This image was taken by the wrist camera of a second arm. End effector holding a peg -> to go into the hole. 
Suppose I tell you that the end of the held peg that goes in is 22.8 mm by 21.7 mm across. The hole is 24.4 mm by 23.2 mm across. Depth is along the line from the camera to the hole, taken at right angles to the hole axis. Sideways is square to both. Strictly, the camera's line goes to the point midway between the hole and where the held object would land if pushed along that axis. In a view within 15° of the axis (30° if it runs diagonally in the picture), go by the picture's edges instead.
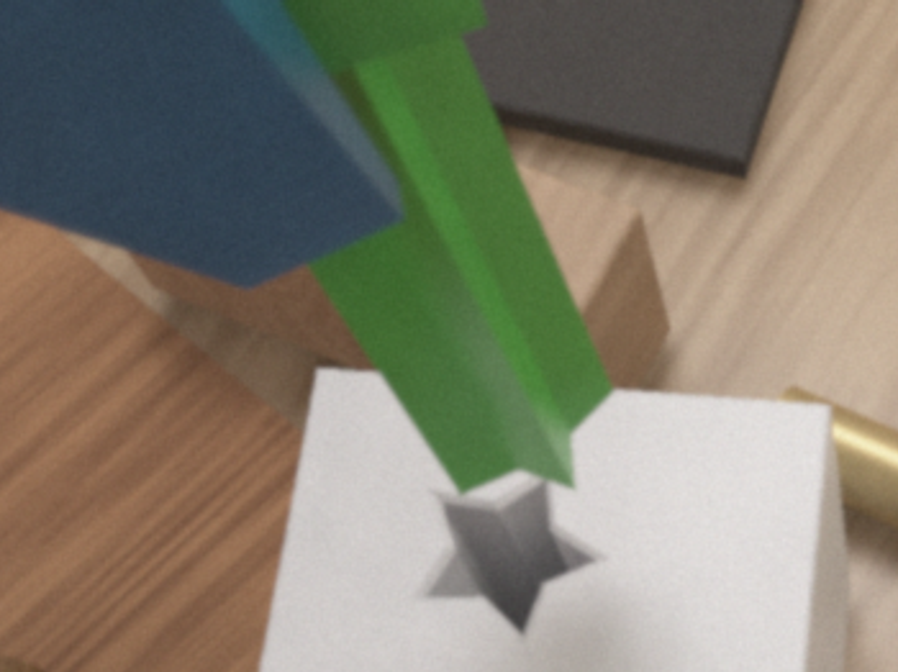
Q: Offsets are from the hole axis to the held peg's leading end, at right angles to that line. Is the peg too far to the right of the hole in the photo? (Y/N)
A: Y

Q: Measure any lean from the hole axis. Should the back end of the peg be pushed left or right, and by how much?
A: Right, 3°

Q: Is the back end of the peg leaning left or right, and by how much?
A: Left, 3°

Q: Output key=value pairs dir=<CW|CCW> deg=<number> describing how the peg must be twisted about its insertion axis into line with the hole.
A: dir=CW deg=24
